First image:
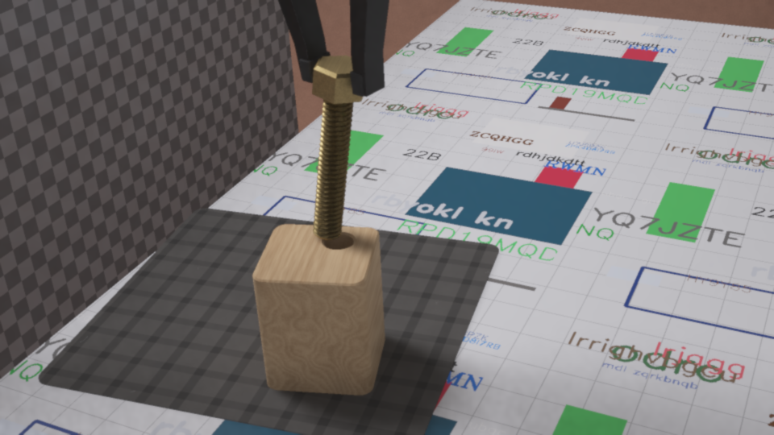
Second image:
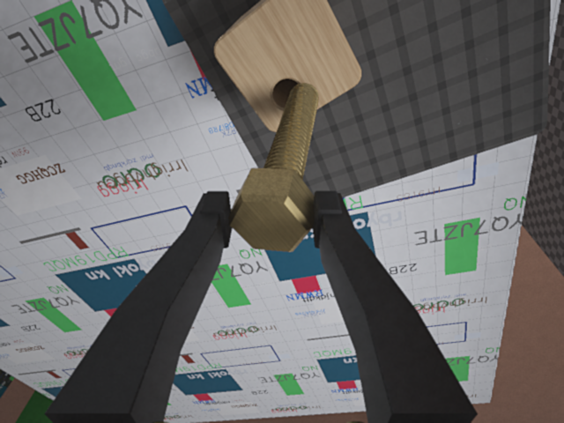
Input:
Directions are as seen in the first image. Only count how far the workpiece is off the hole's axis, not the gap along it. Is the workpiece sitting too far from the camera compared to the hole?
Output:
Yes
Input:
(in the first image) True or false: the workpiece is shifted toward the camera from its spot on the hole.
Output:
False
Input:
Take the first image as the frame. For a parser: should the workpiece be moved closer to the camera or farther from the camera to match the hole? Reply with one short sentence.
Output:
It should be moved closer to the camera.
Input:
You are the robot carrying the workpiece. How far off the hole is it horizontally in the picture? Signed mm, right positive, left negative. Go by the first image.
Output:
-7.2 mm
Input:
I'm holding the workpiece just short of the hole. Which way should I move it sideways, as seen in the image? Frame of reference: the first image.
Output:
Right.
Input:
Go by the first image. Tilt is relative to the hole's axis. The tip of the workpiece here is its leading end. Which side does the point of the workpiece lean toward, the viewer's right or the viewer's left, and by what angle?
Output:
The viewer's left, 8.4°
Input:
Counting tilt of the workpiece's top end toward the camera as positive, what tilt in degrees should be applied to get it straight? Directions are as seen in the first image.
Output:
-1.7°
